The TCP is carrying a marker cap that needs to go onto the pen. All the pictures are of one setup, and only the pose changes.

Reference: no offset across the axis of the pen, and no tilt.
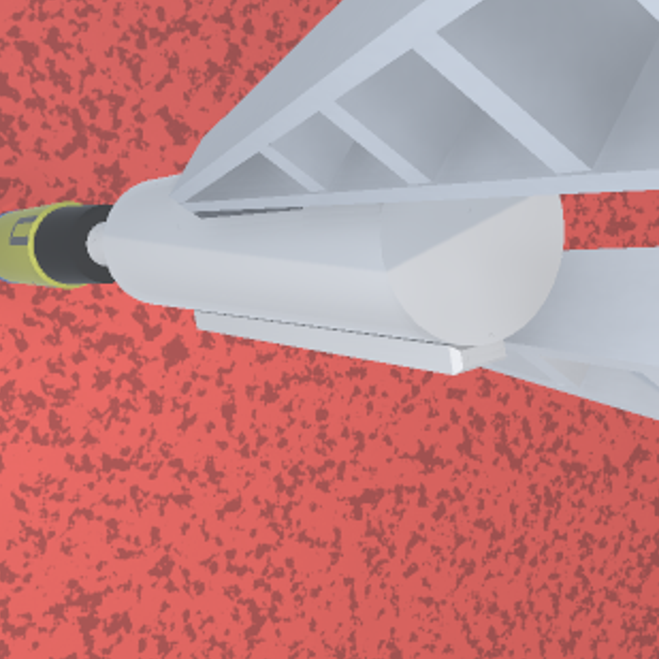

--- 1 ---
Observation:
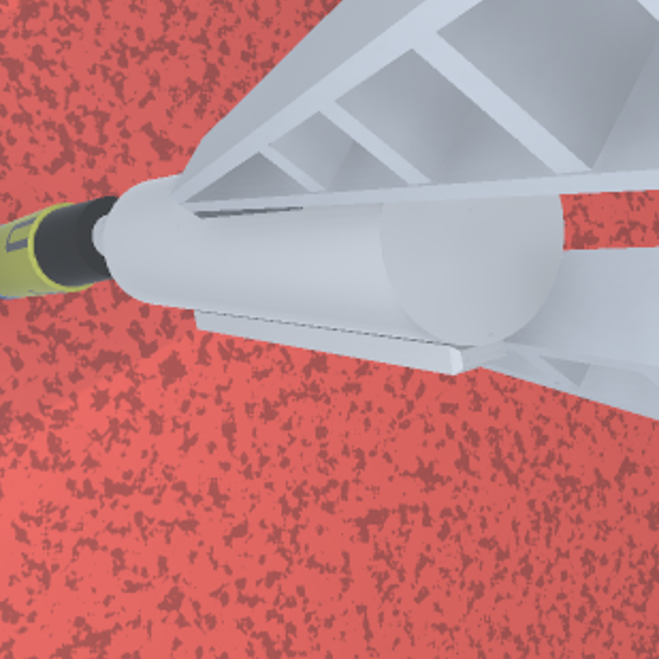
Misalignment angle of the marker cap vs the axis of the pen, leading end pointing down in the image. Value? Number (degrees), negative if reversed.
-5
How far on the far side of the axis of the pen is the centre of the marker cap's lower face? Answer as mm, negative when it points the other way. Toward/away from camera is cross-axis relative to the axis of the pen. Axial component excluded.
-0.5
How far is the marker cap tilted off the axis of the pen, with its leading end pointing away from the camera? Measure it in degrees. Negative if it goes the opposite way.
4
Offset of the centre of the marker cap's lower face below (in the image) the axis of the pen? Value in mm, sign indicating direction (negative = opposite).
2.4
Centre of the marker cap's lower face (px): (159, 242)
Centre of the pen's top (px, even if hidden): (147, 228)
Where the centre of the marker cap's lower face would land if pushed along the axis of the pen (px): (148, 244)

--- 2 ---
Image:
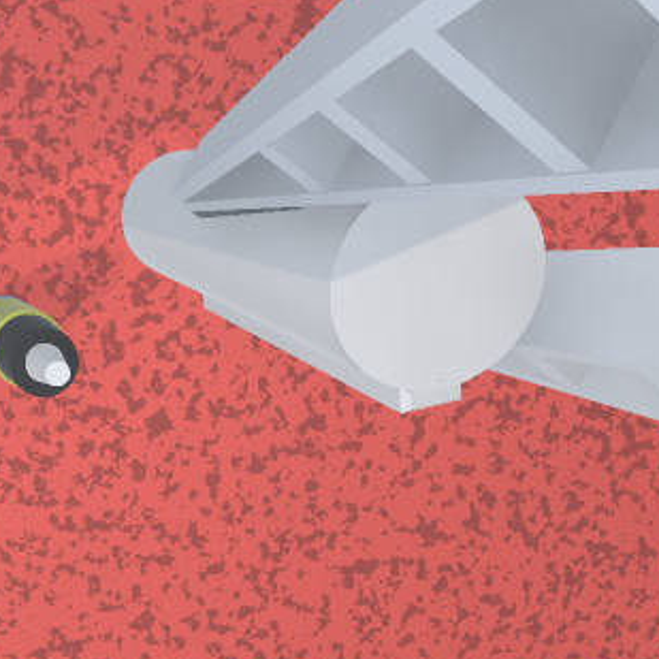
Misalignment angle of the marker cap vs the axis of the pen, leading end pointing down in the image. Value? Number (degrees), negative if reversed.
-8
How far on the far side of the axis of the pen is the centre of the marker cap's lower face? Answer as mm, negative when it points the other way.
4.2
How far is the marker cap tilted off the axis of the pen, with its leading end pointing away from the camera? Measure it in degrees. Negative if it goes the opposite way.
-3
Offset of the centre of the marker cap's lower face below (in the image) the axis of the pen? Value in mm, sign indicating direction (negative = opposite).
-30.8
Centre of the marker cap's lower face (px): (181, 213)
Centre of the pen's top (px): (57, 373)
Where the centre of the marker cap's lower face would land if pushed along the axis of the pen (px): (130, 216)

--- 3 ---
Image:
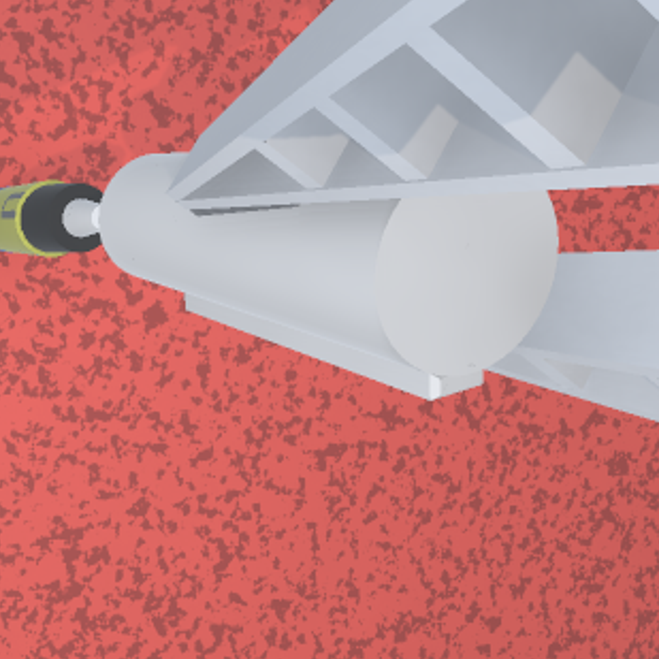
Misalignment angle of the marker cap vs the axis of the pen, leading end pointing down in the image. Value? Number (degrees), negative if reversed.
-5
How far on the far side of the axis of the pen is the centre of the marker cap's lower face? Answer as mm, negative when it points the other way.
-3.0
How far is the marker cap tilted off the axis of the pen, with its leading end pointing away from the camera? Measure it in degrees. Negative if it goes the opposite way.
-2
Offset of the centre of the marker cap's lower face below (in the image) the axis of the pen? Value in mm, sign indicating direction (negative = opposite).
0.0
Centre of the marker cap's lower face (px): (155, 216)
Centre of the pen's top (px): (103, 217)
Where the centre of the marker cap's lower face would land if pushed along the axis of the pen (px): (87, 218)

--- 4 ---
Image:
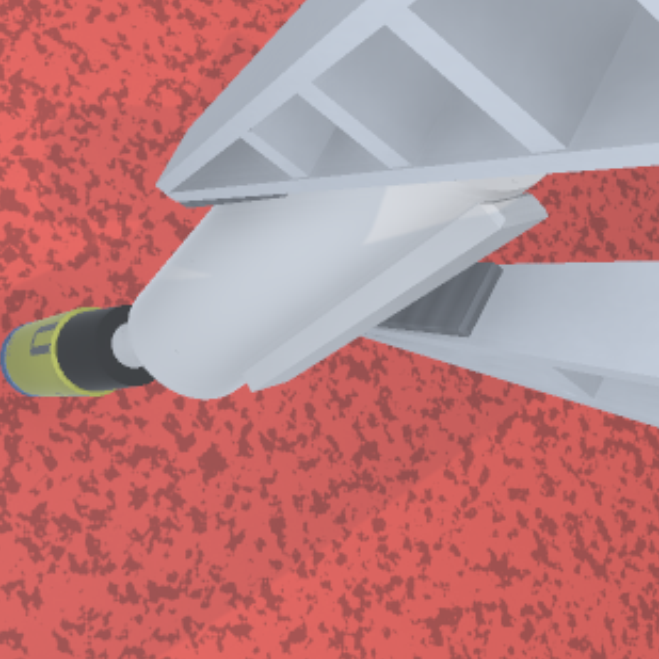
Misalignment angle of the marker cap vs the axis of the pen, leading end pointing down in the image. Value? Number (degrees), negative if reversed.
20
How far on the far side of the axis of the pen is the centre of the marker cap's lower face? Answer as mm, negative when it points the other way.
-0.1
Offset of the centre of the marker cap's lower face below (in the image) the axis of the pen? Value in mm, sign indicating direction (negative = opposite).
0.3
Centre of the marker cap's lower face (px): (189, 338)
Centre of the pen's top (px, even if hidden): (164, 340)
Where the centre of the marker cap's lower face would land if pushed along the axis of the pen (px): (164, 342)

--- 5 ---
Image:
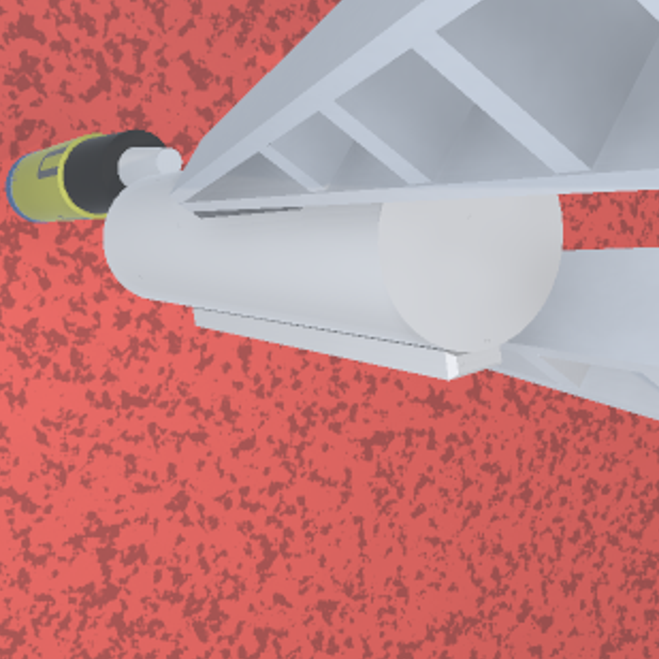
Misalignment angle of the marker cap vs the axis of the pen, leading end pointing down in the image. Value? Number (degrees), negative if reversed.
0
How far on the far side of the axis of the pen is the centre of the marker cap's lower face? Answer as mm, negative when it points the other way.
-8.1
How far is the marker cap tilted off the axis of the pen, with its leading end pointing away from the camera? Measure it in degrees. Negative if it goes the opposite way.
0
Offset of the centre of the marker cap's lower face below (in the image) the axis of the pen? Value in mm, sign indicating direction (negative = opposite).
11.4
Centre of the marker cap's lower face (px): (159, 237)
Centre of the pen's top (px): (169, 162)
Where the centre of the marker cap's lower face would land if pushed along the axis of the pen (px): (129, 237)

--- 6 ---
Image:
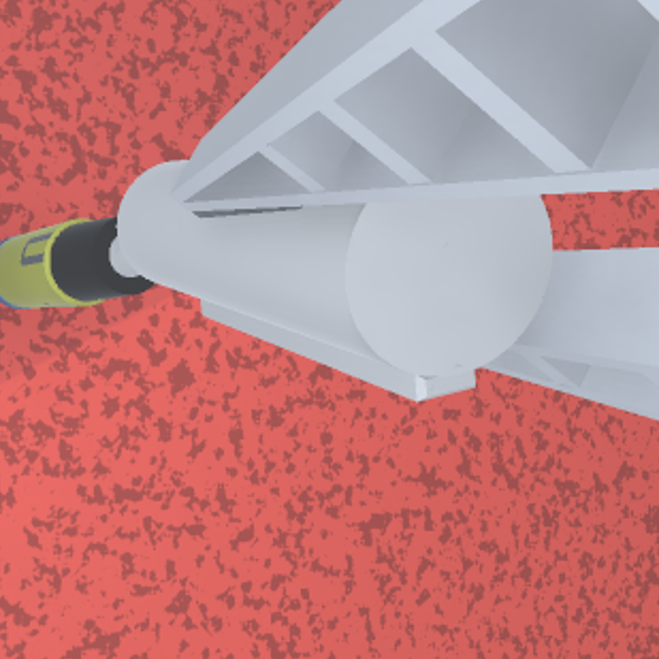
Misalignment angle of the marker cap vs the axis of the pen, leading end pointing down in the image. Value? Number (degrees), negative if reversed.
-10
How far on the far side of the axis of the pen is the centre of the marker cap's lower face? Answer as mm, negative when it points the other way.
-1.0
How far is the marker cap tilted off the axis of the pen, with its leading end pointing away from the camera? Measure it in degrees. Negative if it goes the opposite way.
11
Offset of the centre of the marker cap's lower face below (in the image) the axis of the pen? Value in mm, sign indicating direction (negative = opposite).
-3.5
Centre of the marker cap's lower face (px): (175, 223)
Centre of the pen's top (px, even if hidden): (164, 249)
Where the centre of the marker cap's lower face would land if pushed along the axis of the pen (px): (155, 228)
